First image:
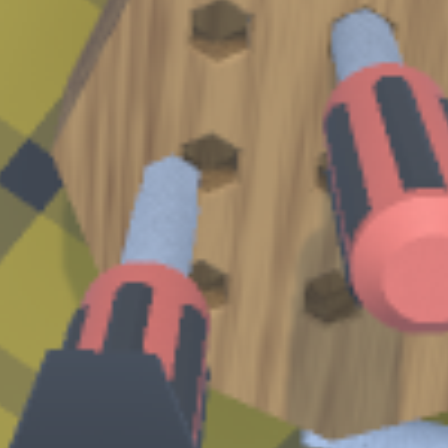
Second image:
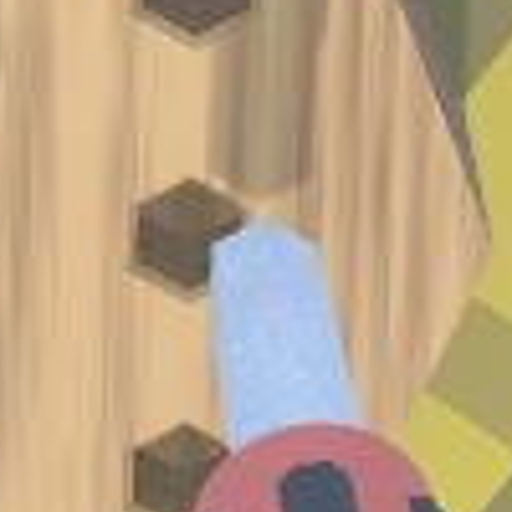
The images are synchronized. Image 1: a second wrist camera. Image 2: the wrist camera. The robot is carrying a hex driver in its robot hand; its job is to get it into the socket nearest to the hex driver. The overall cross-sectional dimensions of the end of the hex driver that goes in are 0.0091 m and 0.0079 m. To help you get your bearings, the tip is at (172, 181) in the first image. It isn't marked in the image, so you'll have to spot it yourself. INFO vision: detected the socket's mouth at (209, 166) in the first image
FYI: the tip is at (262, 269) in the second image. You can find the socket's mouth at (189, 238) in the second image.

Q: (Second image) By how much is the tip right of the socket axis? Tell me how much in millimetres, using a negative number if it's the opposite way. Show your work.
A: Tip at (262, 269), socket at (189, 238)
Gap along the axis ≈ 6.1 mm
Pushed straight in, it lands at (260, 237)
Its miss has a component of 71.0 px right
Scale that way ≈ 12.69 px/mm
Offset = 71.0 / 12.69 = 5.6 mm
=> 5.6
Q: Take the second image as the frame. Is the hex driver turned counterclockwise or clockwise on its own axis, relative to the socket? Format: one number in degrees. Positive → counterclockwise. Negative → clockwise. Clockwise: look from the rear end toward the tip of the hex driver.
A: 0
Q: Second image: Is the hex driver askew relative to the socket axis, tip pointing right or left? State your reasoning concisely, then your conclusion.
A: Tip at (262, 269)
30 mm back along its center line: (296, 445)
If it were straight, that would be at (268, 446)
The difference has a component of 28.0 px right
At about 14.69 px/mm, that's 28.0 / 14.69 = 1.9 mm
Its rear end leans asin(1.9 / 30) = 4° that way, so its tip points left
=> left
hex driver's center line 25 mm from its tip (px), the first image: (157, 255)
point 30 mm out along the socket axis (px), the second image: (186, 407)
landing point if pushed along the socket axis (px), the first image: (172, 165)
